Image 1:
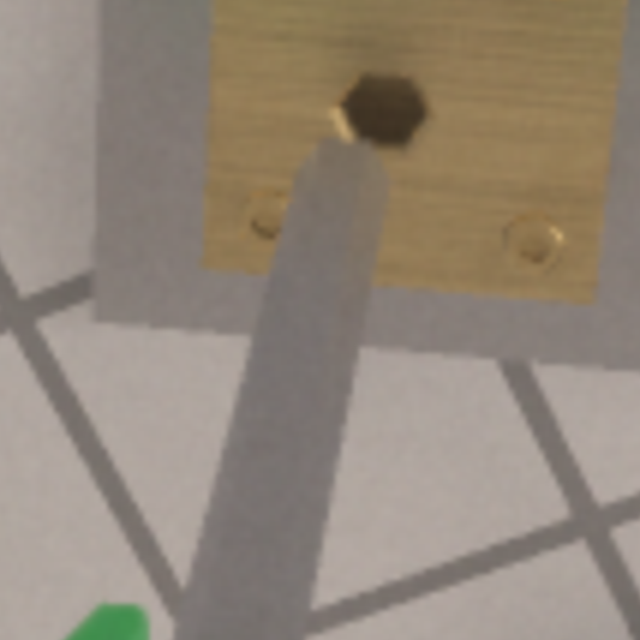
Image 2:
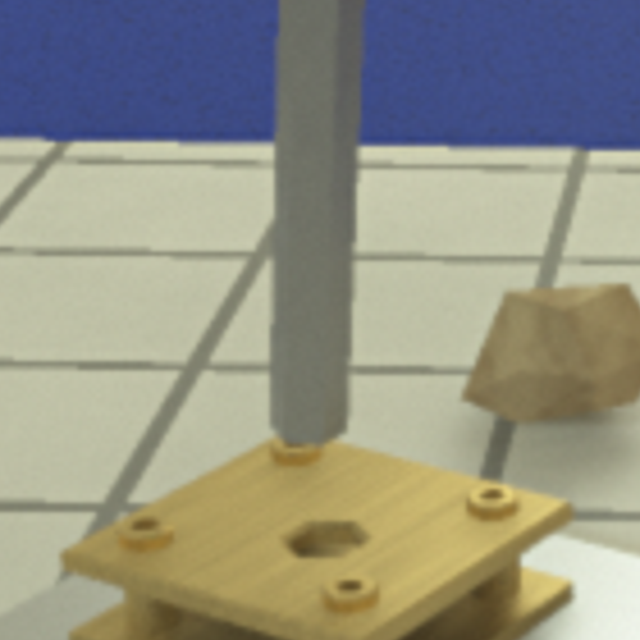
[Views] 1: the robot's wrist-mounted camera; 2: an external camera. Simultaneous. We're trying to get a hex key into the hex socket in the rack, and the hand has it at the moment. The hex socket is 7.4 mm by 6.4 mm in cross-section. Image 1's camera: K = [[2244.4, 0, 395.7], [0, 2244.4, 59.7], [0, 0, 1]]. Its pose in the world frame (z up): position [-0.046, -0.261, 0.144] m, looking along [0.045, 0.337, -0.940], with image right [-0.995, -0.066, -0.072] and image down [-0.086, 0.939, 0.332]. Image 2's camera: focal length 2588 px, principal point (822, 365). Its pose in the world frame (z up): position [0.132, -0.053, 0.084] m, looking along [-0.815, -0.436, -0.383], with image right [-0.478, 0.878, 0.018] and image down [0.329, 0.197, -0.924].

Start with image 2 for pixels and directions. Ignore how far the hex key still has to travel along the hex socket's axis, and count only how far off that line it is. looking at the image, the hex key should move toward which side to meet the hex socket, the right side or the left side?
the right side

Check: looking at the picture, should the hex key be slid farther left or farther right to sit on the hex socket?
Farther right

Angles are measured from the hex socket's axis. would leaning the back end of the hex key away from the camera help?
yes

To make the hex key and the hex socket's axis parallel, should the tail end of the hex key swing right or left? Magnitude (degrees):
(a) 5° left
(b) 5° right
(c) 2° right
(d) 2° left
a

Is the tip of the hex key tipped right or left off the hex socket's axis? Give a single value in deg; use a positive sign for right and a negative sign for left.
-5

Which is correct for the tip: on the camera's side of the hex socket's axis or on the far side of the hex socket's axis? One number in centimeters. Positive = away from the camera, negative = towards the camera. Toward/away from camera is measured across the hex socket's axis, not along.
-0.18

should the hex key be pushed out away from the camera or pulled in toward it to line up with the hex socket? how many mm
pushed out away from the camera, 1.8 mm
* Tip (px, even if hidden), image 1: (344, 173)
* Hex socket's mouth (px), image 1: (383, 114)
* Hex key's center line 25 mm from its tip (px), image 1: (302, 357)
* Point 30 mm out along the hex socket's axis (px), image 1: (349, 272)
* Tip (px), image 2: (308, 431)
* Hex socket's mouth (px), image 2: (325, 538)
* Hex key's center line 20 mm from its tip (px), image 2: (314, 230)
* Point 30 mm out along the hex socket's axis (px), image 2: (306, 235)
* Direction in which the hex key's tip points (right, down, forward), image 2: [-0.12, 0.89, 0.44]
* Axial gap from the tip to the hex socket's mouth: 1.17 cm
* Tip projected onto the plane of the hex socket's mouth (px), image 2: (315, 547)
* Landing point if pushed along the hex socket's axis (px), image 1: (358, 117)
